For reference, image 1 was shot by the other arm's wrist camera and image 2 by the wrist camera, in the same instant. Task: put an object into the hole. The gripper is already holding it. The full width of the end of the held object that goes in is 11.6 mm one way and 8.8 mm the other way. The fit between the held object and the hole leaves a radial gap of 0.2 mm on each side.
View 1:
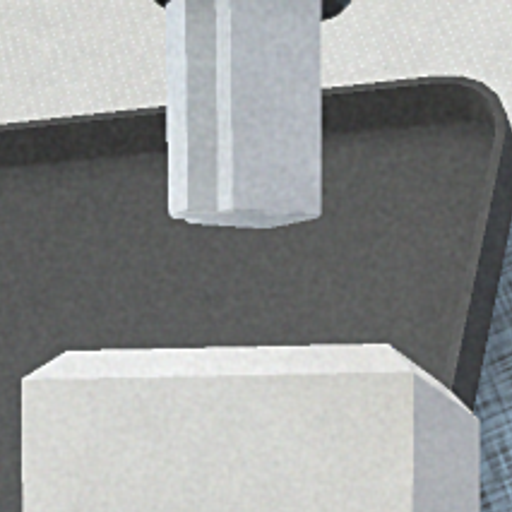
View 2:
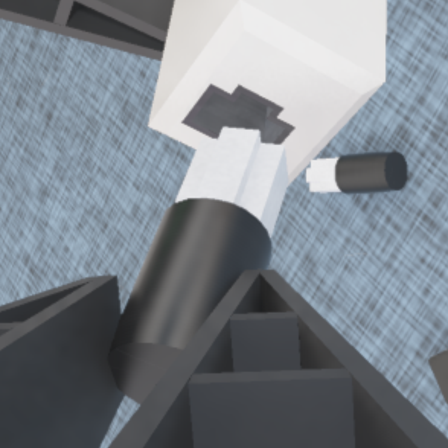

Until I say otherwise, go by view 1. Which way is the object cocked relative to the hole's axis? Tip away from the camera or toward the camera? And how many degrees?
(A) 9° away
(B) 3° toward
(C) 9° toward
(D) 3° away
A

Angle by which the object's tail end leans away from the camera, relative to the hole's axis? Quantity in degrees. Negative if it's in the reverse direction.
-9

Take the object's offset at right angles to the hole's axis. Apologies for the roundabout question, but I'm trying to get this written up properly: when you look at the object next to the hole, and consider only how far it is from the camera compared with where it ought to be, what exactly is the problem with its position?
It's too far from the camera

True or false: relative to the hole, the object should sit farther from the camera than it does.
False

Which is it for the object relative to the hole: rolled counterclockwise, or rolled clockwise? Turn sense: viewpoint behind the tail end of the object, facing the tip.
counterclockwise

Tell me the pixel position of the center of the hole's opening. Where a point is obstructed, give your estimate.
(308, 365)

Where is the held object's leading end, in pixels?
(251, 220)

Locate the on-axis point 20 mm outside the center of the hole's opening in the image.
(308, 90)

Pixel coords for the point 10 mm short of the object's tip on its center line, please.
(250, 78)

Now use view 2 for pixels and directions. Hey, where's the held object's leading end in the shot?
(246, 158)

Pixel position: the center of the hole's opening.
(238, 125)

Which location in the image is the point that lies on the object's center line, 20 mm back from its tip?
(207, 263)

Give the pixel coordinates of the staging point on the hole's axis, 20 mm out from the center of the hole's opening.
(224, 226)

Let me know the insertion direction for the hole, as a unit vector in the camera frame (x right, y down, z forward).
[0.03, -0.79, 0.61]

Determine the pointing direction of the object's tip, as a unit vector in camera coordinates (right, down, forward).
[0.17, -0.75, 0.64]

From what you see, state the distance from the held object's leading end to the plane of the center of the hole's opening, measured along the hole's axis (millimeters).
10.7

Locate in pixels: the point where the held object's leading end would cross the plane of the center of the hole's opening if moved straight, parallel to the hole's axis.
(252, 106)

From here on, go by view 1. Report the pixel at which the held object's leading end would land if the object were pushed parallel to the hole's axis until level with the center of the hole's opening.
(251, 366)

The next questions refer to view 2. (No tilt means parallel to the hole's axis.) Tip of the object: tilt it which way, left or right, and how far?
9° to the left

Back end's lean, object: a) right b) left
b
